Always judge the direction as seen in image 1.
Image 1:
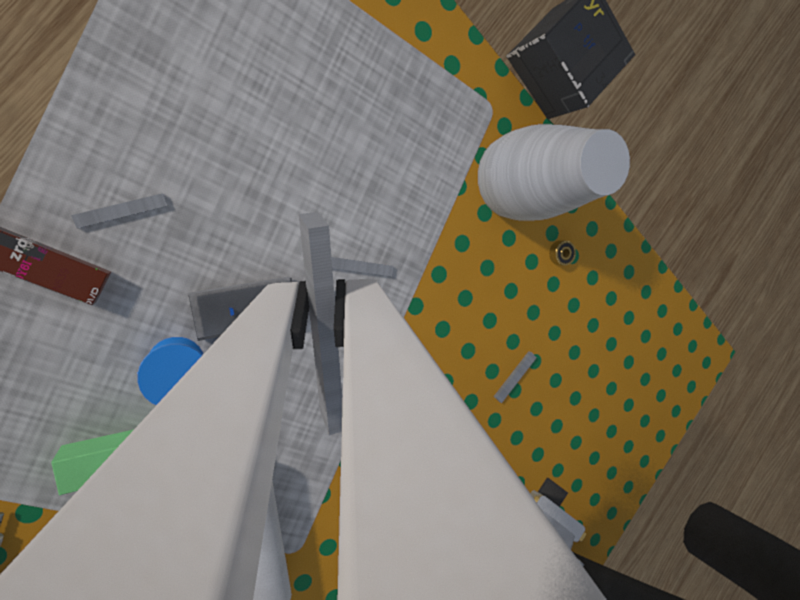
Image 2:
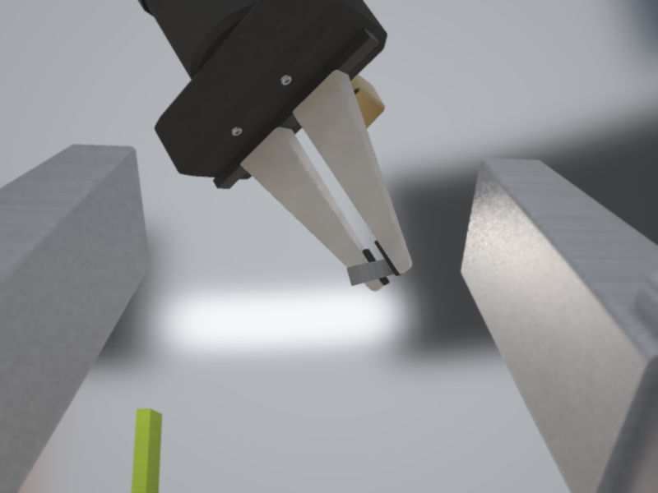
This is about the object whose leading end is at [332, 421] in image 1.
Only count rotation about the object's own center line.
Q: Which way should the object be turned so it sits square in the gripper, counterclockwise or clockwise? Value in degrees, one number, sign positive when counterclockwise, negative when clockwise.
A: -18
